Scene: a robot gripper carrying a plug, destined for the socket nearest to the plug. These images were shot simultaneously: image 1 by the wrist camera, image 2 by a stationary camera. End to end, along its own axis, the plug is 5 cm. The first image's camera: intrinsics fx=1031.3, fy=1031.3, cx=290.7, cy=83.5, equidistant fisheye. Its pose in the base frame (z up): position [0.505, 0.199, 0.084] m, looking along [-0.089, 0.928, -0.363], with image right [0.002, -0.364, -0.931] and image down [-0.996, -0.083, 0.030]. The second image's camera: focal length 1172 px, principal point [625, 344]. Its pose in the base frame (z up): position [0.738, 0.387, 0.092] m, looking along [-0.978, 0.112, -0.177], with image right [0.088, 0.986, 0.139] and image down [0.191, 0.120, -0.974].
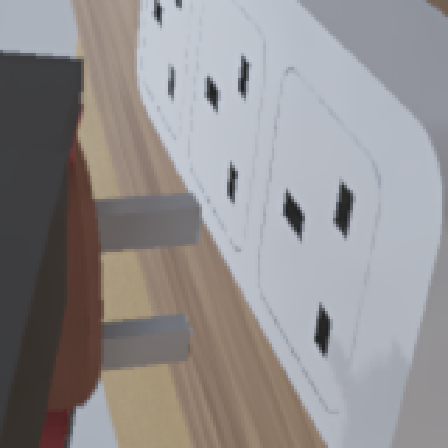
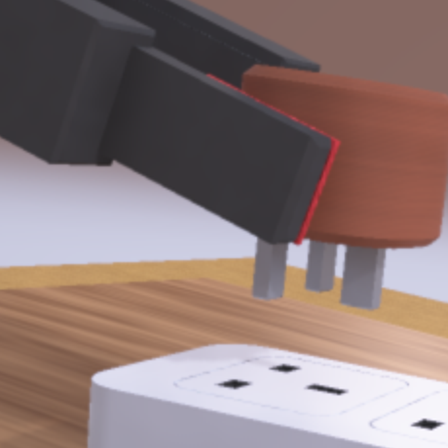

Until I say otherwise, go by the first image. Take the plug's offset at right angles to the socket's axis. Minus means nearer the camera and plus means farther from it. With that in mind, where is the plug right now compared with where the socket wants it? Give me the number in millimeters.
+5.6 mm
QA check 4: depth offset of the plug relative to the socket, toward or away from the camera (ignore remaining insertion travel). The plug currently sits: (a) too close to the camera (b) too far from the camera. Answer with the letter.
b
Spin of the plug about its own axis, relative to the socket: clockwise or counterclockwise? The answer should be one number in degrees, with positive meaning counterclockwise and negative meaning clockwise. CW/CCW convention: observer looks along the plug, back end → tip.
-2
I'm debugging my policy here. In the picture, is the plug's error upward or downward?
Upward
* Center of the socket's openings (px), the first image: [310, 239]
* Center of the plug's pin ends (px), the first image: [176, 244]
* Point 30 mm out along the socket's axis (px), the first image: [120, 254]
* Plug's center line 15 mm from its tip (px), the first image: [81, 252]
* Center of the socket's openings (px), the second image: [297, 383]
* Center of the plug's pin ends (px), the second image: [330, 301]
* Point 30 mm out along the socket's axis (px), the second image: [309, 255]
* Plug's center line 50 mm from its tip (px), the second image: [353, 80]
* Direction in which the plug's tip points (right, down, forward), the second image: [-0.14, 0.98, 0.16]
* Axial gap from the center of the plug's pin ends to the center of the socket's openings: 20.0 mm
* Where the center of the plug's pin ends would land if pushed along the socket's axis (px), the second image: [322, 385]
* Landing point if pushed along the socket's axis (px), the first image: [296, 234]
